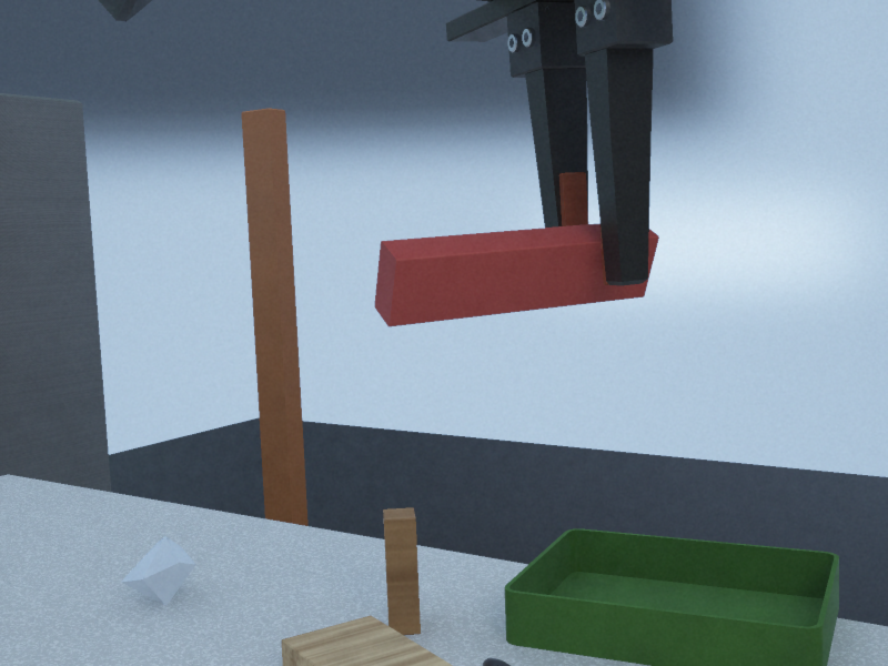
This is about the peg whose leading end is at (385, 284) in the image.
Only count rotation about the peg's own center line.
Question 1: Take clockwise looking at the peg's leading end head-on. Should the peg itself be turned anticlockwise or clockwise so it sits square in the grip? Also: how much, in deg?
26° anticlockwise
